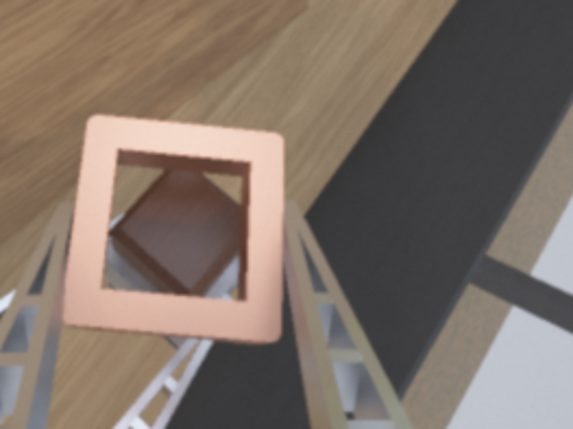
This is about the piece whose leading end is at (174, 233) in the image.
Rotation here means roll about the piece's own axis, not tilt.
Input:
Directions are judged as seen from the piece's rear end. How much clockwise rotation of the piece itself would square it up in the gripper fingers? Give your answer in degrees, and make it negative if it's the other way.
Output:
-5
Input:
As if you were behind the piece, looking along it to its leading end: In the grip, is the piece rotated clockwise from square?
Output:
yes
